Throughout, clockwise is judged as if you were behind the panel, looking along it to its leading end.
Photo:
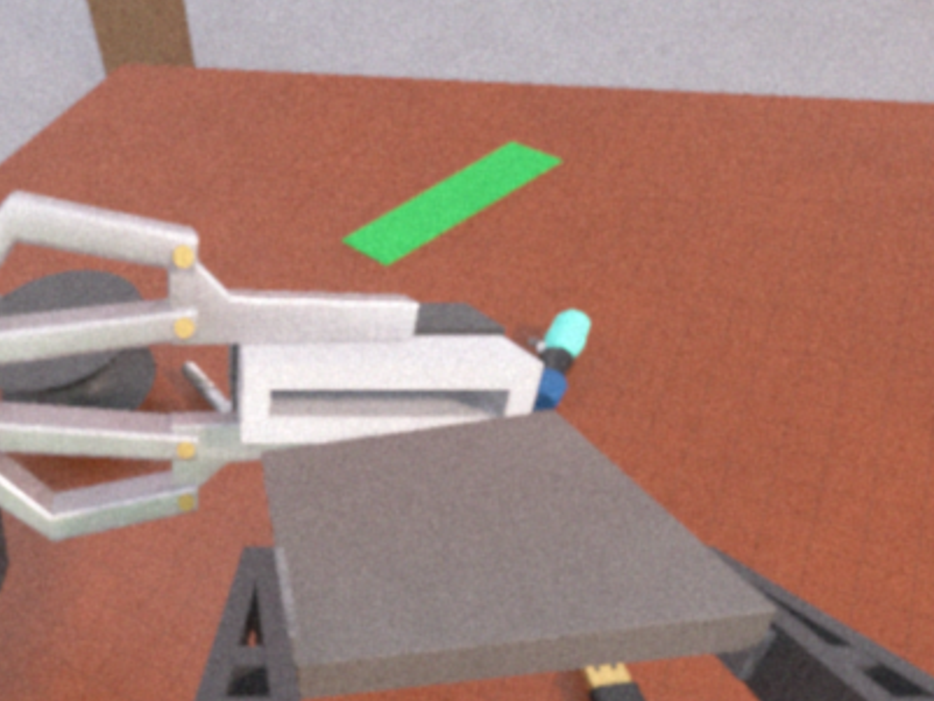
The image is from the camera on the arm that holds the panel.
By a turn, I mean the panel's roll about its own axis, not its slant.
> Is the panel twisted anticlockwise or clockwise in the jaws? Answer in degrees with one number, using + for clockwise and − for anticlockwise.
-9
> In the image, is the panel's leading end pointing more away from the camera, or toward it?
away
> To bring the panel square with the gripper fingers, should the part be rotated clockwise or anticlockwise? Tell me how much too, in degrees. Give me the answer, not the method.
9° clockwise
